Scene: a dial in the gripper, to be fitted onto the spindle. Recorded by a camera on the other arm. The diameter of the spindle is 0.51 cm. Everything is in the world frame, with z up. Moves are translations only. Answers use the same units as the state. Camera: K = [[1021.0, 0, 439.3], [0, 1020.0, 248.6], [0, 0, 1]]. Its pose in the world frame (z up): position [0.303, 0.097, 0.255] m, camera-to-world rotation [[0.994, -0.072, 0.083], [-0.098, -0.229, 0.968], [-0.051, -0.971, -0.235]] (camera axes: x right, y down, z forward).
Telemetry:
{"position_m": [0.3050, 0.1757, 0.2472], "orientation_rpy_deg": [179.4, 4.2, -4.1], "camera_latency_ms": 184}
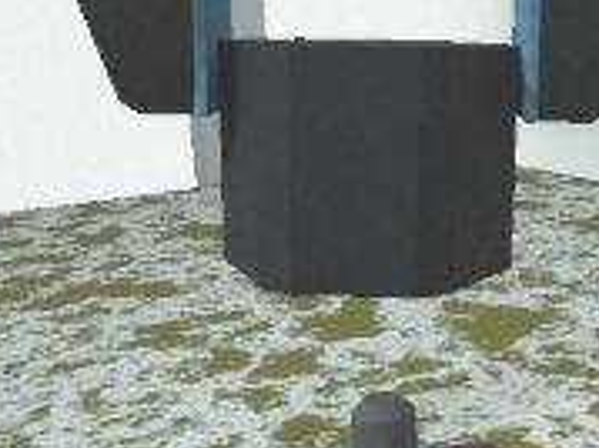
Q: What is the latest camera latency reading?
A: 184 ms
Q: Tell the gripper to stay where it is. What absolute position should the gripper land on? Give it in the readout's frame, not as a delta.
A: [0.3050, 0.1757, 0.2472]
